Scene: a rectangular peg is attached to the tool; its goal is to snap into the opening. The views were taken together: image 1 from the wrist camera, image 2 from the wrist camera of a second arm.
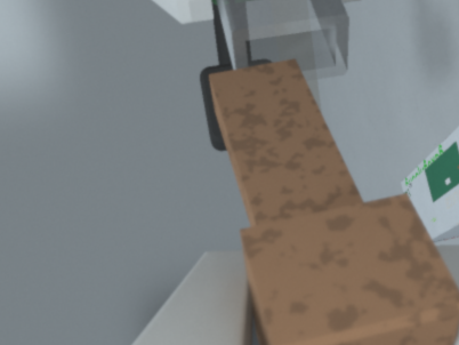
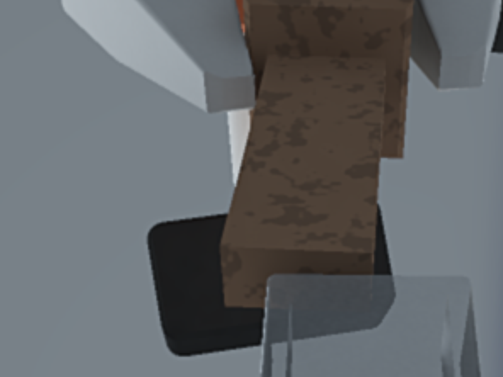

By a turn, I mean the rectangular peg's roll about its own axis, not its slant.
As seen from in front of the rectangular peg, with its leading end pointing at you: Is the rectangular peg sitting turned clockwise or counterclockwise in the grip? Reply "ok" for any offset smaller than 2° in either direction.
ok
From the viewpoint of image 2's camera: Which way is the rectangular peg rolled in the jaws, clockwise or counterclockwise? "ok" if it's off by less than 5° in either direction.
ok
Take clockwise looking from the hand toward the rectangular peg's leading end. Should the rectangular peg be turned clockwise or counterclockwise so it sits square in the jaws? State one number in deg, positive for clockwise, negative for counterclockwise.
1
